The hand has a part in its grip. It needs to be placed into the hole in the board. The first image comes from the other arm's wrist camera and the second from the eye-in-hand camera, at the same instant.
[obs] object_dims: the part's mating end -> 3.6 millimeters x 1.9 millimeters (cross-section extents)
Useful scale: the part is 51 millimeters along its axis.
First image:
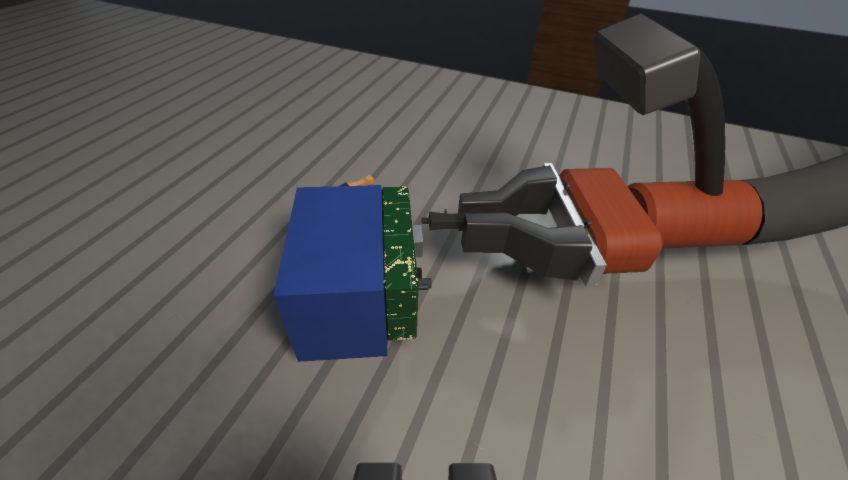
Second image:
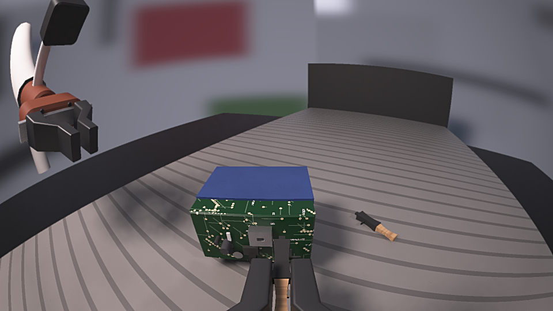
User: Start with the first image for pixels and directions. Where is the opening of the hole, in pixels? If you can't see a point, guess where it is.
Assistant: (421, 241)

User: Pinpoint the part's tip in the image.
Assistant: (421, 220)

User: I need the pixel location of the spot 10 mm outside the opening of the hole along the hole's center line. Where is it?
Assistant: (439, 240)

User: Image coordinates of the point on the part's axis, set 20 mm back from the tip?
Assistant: (455, 221)

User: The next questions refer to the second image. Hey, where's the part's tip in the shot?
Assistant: (281, 236)

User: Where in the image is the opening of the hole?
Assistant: (260, 239)

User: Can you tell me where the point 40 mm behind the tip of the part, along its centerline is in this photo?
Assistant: (281, 300)

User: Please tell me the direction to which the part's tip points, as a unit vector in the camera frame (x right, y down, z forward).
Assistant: [0.01, -0.45, 0.90]

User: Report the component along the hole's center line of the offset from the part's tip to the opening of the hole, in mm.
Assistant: 1 mm

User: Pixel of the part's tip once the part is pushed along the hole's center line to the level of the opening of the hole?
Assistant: (282, 235)

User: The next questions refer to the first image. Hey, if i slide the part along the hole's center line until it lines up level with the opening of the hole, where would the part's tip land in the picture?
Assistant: (420, 220)

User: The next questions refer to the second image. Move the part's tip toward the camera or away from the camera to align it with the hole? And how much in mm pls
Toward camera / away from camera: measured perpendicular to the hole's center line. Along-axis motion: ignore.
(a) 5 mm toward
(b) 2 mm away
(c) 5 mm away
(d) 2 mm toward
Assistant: c

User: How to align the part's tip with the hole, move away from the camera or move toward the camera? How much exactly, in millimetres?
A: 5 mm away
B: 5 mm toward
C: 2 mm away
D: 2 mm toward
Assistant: A

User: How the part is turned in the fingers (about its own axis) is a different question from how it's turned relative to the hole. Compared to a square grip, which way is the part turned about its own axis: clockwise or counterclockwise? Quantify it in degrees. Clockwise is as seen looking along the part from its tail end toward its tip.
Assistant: Hard to tell from this view: somewhere between 19° clockwise and 27° counterclockwise. I'd look again from closer, or from another side.

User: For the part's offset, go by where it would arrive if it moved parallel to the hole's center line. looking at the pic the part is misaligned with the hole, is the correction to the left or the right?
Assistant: to the left

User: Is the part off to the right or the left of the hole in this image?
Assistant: The right

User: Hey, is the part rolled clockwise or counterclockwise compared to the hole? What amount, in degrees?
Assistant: Unclear from this view: probably between 9° clockwise and 38° counterclockwise. A closer look or another angle would help.

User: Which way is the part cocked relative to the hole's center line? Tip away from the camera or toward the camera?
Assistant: Toward

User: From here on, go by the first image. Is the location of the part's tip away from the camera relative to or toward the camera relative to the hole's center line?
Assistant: Away

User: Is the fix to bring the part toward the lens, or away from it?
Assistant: Toward the lens, 7 mm.
